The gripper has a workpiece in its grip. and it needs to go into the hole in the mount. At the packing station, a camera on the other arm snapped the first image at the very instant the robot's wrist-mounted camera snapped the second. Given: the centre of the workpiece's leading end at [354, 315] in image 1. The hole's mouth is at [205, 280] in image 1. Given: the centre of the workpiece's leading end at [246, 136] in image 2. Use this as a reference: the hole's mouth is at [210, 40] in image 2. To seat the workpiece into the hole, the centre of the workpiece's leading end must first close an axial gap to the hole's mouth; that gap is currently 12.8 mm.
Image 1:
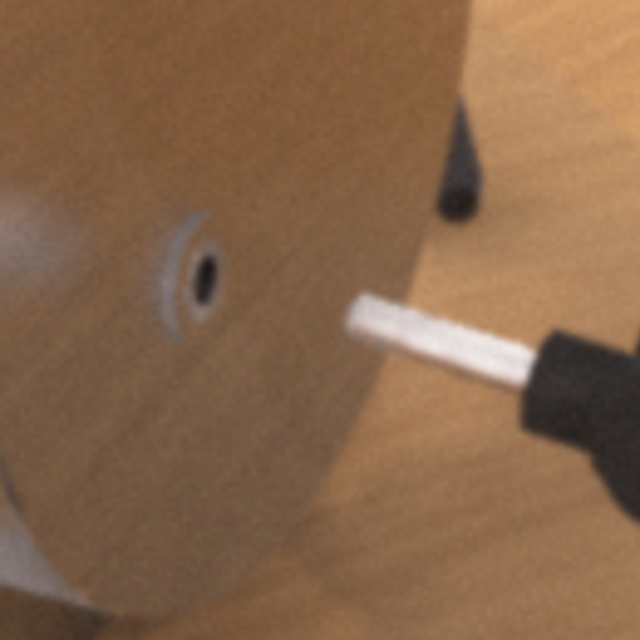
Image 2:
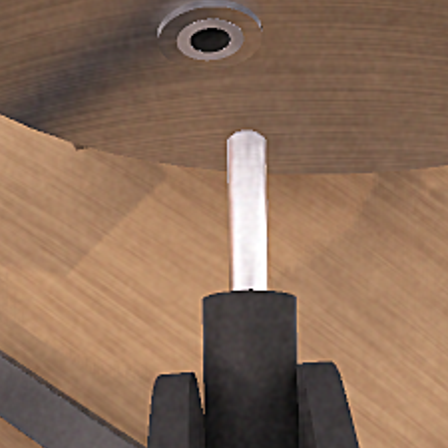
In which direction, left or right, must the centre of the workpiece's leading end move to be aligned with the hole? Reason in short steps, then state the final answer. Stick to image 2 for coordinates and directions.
Leading end at [246, 136], hole at [210, 40]
Gap along the axis ≈ 12.8 mm
Pushed straight in, it lands at [237, 49]
Its miss has a component of 26.1 px right
Scale that way ≈ 8.97 px/mm
Offset = 26.1 / 8.97 = 2.9 mm
So: Left
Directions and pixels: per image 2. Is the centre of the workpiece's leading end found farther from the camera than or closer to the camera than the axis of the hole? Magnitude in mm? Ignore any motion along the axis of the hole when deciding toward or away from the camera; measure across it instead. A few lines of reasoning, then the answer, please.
Image 2: leading end at [246, 136], hole at [210, 40]
Image 1: leading end at [354, 315], hole at [205, 280]
Let g be the gap along the axis, d the offset away from image 2's camera, and s the offset to the right in image 2
s ≈ 2.9 mm
In image 2 it looks 10.8 mm out along the axis: 0.74 g + 0.67 d - 0.02 s = 10.8
In image 1 it looks 0.0 mm across the axis (down is positive): 0.81 d - 0.58 s = 0.0
Solving: g = 12.8 mm, d = 2.1 mm
So: 2.1 mm farther
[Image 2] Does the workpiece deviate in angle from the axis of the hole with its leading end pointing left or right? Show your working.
Leading end at [246, 136]
30 mm back along its center line: [251, 420]
If it were straight, that would be at [271, 419]
The difference has a component of 20.0 px left
At about 10.39 px/mm, that's 20.0 / 10.39 = 1.9 mm
Its rear end leans asin(1.9 / 30) = 4° that way, so its leading end points right
So: Right
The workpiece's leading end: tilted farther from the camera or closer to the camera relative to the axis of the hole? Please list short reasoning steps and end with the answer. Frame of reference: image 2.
If it were straight, the workpiece would be seen about 58° from end-on
It's seen about 62° from end-on
Its rear end leans 62 - 58 = 4° farther from the camera, so its leading end points closer to the camera
So: Closer
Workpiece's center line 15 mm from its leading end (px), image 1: [509, 369]
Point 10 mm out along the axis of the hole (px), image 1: [309, 305]
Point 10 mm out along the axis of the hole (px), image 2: [215, 107]
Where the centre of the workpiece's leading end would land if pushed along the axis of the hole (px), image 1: [221, 284]
